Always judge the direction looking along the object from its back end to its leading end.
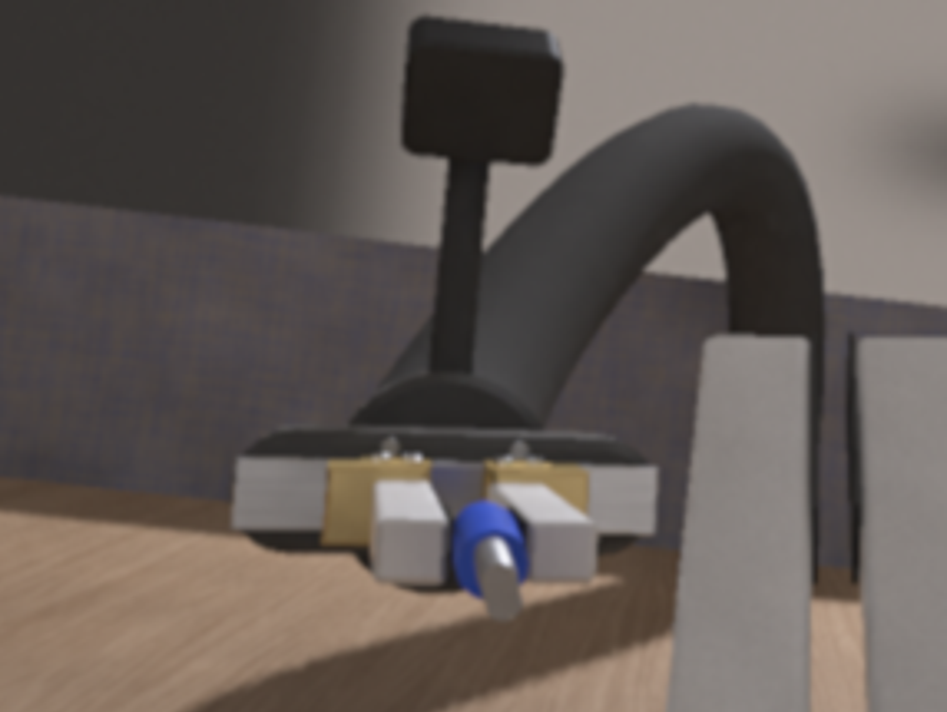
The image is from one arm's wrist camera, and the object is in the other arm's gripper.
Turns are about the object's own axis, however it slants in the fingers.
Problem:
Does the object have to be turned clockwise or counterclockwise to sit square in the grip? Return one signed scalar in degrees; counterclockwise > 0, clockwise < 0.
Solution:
15
